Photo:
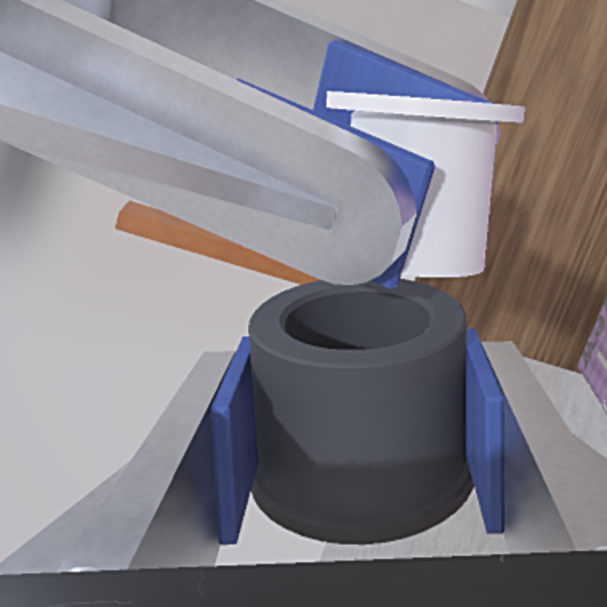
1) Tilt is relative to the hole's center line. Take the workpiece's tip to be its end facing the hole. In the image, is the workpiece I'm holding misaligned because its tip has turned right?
No

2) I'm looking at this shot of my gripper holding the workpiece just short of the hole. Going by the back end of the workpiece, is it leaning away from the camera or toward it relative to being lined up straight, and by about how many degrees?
Away from the camera, 10°

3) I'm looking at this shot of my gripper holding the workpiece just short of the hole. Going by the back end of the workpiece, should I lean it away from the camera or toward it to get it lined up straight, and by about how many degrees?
Toward the camera, 10°

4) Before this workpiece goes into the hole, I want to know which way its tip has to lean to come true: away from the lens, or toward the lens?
Away from the lens

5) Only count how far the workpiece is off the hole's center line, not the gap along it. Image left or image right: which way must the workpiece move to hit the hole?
Image left

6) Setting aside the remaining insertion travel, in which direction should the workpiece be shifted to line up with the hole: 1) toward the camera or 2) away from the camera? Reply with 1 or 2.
2

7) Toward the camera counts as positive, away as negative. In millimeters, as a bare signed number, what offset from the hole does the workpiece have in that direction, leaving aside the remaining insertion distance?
1
